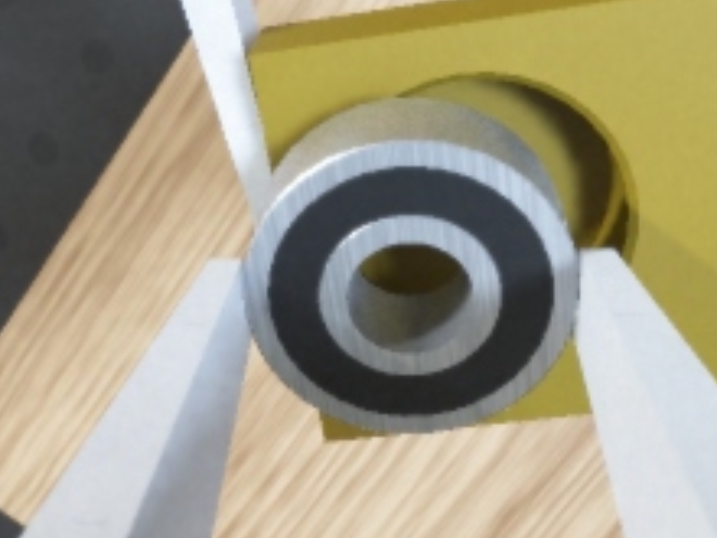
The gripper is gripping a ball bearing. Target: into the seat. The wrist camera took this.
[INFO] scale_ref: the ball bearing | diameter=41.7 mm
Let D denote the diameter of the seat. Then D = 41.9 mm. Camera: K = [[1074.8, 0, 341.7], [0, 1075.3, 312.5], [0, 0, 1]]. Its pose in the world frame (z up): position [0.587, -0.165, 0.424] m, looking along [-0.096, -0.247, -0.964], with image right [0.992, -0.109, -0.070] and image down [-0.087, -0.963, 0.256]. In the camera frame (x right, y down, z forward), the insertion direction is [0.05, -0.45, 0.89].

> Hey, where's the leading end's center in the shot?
(409, 245)
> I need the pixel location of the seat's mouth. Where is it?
(476, 231)
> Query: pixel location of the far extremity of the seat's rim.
(487, 362)
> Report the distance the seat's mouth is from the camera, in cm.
15.0 cm
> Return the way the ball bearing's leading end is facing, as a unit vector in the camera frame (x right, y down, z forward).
[0.05, -0.50, 0.86]
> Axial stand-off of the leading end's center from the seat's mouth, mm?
3.5 mm
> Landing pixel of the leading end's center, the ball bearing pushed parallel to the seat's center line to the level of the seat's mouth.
(408, 235)
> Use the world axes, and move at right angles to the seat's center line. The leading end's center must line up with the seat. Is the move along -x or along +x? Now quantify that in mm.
9.3 mm +x
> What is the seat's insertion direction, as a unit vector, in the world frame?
[0.00, 0.21, -0.98]
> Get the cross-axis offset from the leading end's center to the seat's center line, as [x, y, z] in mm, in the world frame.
[9.3, -0.3, -0.1]
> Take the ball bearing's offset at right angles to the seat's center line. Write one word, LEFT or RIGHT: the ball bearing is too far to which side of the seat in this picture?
LEFT
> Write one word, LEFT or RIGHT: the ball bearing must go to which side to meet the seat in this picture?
RIGHT
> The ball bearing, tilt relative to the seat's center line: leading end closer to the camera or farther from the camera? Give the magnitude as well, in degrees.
3.3° closer
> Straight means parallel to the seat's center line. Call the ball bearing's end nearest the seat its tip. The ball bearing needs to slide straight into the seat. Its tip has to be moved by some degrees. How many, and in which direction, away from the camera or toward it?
3.3 degrees, away from the camera.
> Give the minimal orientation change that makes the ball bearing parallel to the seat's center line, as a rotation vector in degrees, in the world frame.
[-3, 0, 0]
